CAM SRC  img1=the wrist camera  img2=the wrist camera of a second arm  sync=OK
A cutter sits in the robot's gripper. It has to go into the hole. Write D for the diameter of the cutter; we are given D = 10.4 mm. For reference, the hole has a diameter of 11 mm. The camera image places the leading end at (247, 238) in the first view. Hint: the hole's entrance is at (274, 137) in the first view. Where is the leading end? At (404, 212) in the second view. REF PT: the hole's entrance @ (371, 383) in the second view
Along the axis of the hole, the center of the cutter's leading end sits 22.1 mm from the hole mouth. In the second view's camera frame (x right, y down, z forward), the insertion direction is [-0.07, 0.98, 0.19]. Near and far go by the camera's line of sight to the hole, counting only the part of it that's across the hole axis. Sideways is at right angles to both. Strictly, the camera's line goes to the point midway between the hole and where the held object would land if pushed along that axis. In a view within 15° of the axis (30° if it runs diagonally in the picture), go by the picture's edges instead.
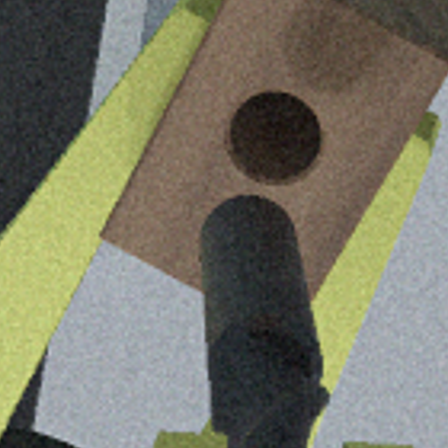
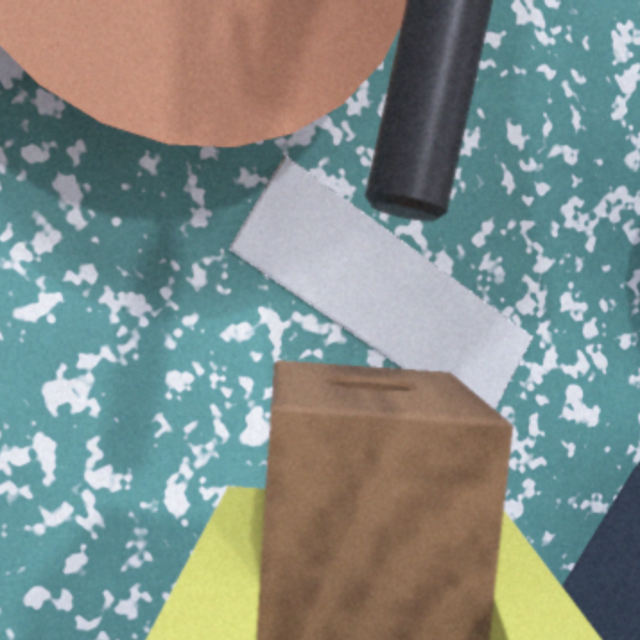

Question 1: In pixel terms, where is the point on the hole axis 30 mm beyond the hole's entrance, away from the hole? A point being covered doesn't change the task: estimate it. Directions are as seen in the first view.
(237, 227)
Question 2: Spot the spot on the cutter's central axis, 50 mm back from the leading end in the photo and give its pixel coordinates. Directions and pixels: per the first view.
(273, 429)
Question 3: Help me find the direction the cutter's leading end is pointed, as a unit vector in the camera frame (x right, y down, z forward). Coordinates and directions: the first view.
[-0.04, -0.36, 0.93]
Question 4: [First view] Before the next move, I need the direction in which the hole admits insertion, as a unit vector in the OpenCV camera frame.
[0.15, -0.40, 0.90]
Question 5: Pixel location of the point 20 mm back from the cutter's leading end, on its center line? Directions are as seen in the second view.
(438, 52)
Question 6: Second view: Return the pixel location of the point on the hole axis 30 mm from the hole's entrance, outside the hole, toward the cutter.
(391, 148)
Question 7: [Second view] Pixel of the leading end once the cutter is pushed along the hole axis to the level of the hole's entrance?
(388, 388)
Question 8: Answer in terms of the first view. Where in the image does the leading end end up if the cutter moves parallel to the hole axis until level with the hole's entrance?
(274, 171)
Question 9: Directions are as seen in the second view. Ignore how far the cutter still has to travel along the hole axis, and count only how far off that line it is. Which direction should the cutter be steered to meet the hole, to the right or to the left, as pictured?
It should be steered to the left.
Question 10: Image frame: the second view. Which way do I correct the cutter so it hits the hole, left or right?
left
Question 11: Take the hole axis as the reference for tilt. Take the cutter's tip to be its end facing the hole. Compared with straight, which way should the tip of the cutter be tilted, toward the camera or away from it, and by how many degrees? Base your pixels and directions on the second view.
Away from the camera, 8°
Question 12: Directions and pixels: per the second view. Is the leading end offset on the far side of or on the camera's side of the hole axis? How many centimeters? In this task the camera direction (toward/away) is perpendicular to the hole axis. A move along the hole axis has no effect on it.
camera's side, 0.35 cm
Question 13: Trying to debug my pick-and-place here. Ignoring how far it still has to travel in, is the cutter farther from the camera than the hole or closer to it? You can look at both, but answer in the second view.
Closer
